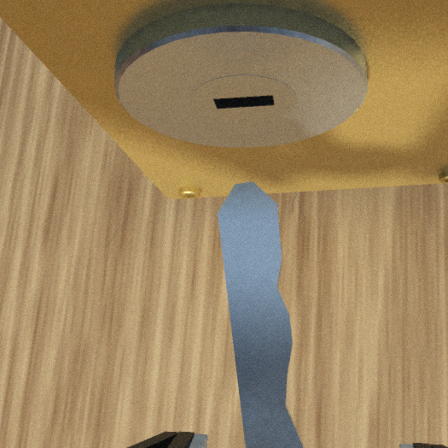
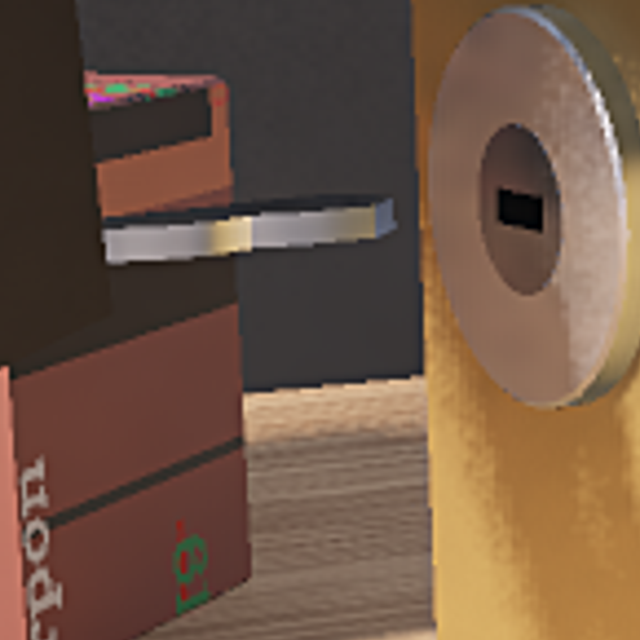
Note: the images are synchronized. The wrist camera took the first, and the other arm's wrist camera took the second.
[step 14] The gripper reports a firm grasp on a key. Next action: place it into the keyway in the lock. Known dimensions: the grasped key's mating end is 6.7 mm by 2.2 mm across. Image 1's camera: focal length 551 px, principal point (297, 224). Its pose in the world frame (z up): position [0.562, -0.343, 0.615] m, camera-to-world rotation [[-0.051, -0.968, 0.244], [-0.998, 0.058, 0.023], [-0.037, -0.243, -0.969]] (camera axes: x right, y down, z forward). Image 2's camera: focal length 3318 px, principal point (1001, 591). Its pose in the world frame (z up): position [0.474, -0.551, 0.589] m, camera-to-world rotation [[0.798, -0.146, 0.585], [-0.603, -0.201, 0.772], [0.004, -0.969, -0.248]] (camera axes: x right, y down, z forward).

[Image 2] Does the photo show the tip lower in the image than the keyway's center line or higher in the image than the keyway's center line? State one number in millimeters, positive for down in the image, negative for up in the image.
-1
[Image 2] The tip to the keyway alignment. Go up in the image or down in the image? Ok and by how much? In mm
Down, 1 mm
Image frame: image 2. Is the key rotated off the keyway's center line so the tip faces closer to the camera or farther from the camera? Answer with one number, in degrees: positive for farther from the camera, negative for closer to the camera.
6
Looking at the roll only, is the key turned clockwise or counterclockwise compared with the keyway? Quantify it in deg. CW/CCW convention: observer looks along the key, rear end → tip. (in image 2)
Clockwise, 1°
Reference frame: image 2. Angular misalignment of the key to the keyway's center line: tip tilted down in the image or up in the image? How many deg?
Up, 1°
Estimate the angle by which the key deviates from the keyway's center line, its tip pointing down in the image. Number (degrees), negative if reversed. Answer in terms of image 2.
-1
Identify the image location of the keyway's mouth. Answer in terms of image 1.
(244, 101)
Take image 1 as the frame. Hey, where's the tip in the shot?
(245, 185)
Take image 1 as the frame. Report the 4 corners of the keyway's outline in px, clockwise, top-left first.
(213, 98), (272, 94), (274, 104), (217, 108)
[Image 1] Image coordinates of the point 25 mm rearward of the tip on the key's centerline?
(275, 415)
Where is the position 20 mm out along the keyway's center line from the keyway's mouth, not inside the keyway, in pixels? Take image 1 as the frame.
(249, 267)
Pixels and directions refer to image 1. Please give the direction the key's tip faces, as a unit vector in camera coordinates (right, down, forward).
[-0.15, -0.96, 0.24]
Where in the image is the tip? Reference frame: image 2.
(386, 211)
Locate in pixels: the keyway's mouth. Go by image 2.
(519, 210)
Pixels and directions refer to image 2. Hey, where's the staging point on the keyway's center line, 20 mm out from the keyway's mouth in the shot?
(267, 232)
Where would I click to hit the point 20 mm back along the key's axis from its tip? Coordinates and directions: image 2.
(132, 239)
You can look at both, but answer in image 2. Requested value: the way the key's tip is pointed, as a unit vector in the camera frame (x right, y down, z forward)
[0.73, -0.17, 0.66]
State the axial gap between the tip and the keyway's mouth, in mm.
11 mm
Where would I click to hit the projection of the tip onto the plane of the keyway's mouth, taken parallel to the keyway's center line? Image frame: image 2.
(518, 200)
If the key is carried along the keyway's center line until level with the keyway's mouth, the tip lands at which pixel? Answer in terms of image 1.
(242, 99)
